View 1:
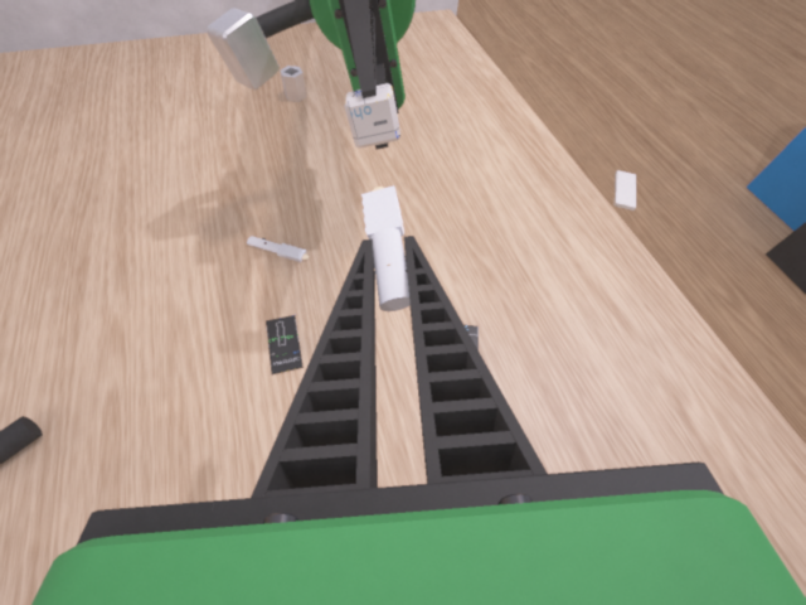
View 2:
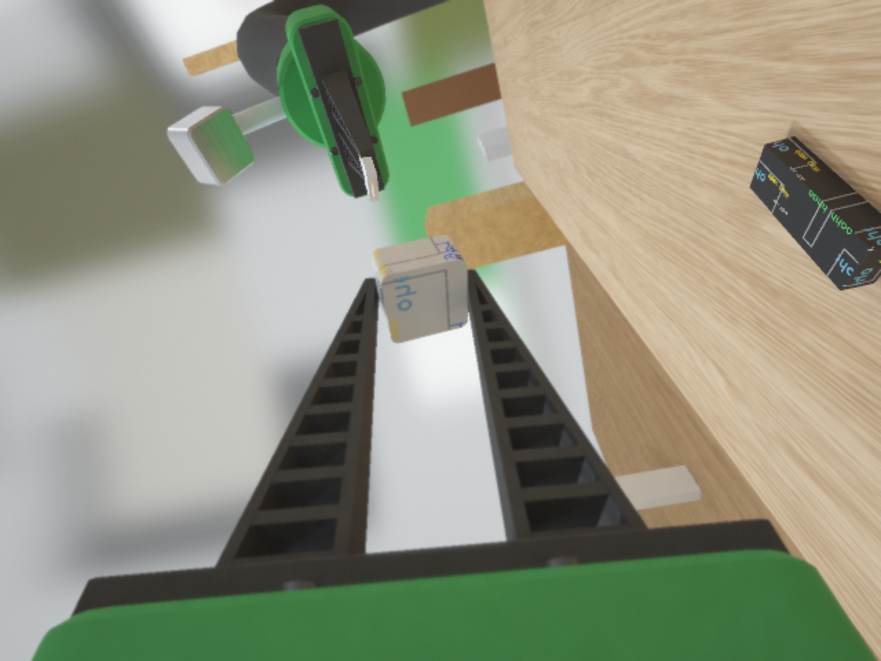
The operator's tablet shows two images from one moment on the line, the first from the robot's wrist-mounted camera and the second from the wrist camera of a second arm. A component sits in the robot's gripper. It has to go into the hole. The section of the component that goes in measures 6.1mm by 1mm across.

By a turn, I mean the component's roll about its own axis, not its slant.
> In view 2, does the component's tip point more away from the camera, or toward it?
Toward
